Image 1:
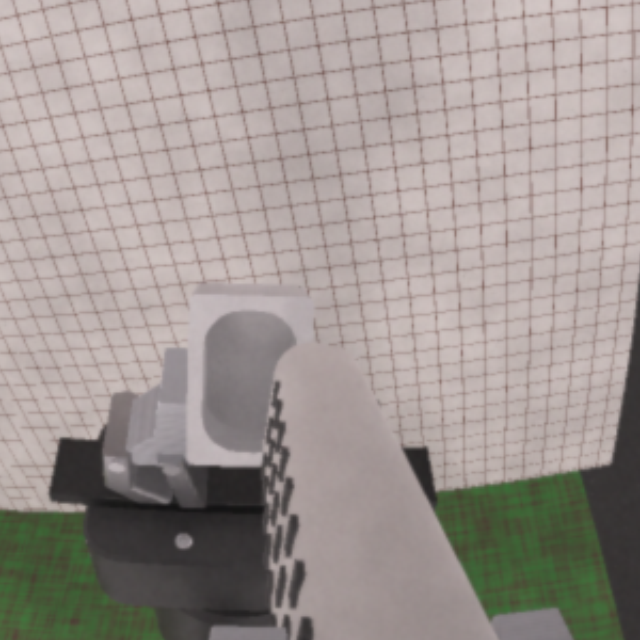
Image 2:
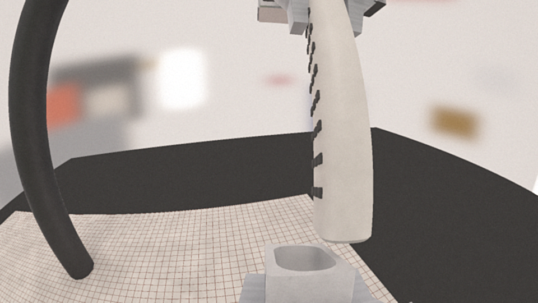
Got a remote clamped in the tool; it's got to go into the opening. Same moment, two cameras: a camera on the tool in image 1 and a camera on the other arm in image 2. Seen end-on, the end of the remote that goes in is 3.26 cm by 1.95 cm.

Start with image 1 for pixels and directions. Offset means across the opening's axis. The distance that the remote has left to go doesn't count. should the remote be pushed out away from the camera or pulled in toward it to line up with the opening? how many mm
pulled in toward the camera, 6.5 mm
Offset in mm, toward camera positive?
-6.5 mm
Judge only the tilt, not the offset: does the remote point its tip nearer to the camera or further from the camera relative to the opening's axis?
nearer
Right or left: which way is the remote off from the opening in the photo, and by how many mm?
Right, 13.0 mm
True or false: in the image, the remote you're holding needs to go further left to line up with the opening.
True
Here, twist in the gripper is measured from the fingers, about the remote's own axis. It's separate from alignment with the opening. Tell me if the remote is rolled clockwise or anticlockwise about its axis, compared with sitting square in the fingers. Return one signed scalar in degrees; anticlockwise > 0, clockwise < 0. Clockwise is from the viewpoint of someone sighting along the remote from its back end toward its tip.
-6
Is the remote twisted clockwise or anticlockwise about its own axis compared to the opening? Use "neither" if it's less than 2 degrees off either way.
clockwise
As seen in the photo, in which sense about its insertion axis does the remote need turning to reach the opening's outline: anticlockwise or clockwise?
anticlockwise
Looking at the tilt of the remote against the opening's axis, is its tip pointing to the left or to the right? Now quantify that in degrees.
1 degree right
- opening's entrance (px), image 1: [249, 383]
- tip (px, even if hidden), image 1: [311, 409]
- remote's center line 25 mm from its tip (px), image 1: [321, 451]
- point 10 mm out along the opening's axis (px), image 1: [249, 394]
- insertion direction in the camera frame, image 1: [-0.02, 0.03, 1.00]
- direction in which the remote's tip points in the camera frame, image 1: [-0.01, -0.03, 1.00]
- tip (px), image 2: [338, 233]
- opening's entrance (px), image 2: [302, 255]
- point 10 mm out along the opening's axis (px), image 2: [303, 232]
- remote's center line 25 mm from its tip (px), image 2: [340, 171]
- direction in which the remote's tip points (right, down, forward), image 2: [-0.02, 0.99, -0.16]
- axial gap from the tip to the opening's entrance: 0.97 cm
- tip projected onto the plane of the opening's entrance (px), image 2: [337, 256]
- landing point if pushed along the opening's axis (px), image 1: [307, 398]
